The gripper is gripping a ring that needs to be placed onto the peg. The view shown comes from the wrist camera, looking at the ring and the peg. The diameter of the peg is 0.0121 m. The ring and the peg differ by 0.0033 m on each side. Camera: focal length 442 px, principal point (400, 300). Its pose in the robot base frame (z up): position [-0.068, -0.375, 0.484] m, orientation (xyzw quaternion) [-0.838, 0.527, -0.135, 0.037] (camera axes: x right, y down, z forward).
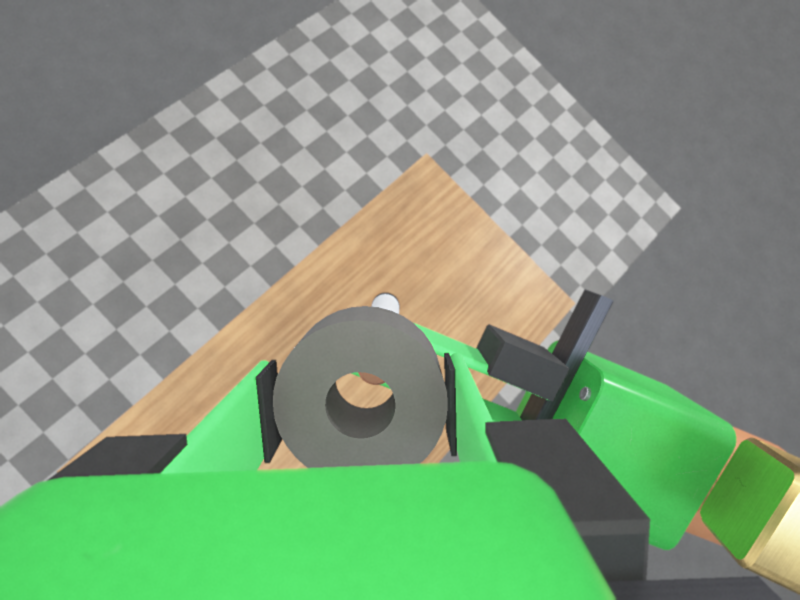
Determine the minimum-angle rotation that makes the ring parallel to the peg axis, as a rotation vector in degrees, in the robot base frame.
[0, 0, 0]

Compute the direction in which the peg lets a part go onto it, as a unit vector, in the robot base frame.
[0.42, 0.00, -0.91]

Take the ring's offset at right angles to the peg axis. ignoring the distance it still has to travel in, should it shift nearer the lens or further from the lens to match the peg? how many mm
nearer the lens, 1.3 mm

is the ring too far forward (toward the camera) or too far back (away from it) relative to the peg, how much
too far back, 1.3 mm

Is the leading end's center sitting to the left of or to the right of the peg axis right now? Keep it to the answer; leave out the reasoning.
left

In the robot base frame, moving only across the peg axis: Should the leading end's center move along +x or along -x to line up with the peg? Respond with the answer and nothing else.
+x

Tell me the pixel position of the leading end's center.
(365, 379)

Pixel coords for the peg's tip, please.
(375, 368)

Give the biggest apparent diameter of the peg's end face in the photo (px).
31 px

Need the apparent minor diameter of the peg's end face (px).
30 px

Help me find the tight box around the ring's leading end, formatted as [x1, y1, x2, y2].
[291, 306, 440, 448]

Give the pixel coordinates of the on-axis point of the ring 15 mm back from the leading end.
(361, 398)

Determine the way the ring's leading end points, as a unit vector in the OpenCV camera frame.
[0.00, -0.18, 0.98]

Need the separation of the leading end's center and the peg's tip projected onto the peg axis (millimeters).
7.7 mm

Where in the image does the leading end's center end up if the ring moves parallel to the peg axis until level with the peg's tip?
(367, 371)

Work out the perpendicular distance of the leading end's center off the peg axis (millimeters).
2.7 mm
